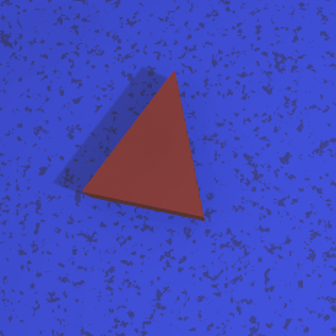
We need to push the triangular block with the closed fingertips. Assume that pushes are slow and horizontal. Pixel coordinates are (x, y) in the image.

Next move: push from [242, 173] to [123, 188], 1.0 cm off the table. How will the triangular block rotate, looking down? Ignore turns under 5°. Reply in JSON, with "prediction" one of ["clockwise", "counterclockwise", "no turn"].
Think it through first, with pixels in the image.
In the image, it goes mostly left.
The center of mass is at [155, 162].
The push's line passes below the center of mass.
Pushing left, below the center of mass, turns it clockwise.
Answer: {"prediction": "clockwise"}
